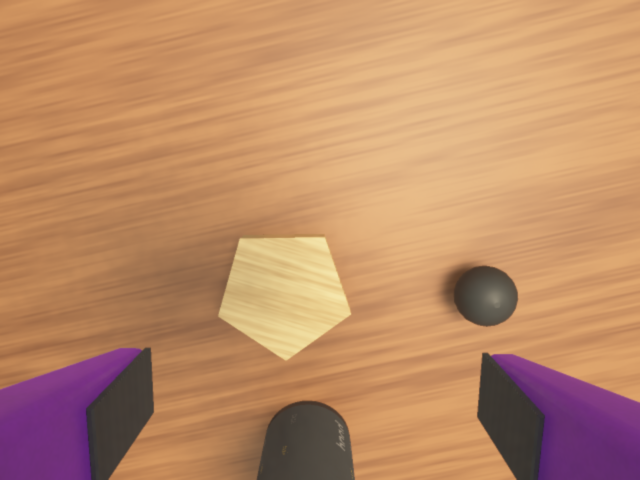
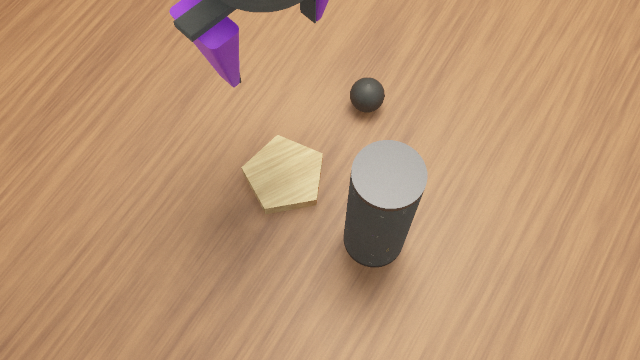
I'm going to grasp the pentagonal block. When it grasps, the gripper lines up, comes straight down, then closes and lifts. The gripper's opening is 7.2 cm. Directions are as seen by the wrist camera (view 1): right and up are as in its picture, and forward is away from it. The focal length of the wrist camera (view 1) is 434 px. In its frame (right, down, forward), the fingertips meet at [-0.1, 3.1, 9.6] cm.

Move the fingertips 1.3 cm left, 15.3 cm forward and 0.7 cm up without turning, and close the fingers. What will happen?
A finger hits the pentagonal block on the way in.

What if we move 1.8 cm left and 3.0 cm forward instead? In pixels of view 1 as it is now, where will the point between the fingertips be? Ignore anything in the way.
[255, 349]

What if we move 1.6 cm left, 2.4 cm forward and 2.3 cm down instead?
[259, 438]
